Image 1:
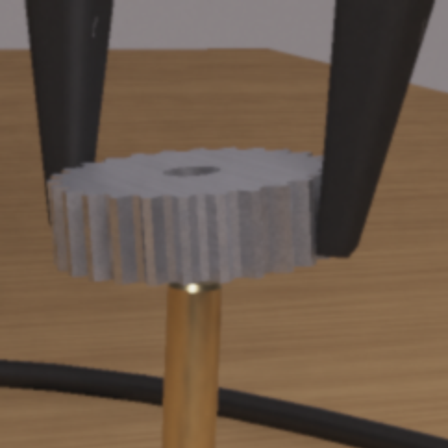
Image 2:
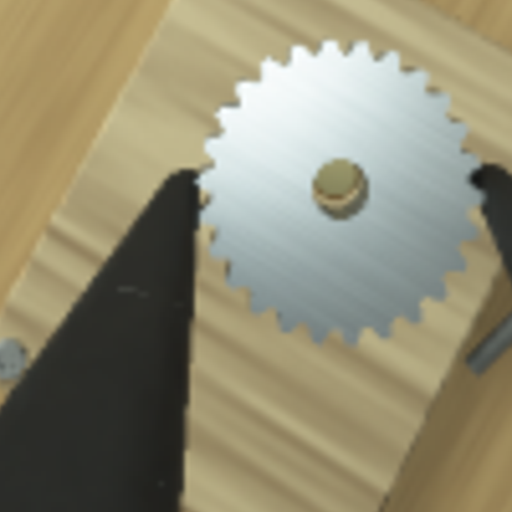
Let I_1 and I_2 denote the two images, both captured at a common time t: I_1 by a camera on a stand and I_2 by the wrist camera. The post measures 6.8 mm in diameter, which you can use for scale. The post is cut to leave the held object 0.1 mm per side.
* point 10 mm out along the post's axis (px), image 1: [198, 199]
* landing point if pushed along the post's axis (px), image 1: [195, 280]
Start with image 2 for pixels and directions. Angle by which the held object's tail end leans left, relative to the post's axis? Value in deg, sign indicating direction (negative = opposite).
-4
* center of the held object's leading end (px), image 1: [196, 253]
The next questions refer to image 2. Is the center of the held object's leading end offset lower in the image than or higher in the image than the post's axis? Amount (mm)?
0 mm
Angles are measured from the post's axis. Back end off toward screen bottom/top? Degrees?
Toward screen top, 3°
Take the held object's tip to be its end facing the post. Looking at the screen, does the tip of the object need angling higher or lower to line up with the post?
Higher
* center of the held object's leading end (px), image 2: [334, 178]
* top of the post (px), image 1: [195, 280]
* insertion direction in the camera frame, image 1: [-0.04, 0.95, 0.30]
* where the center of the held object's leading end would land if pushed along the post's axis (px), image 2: [334, 173]
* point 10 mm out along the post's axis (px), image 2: [334, 188]
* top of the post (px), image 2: [334, 173]
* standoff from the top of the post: 3 mm
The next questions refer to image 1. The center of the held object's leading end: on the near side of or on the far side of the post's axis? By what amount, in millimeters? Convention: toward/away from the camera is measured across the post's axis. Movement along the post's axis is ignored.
0 mm
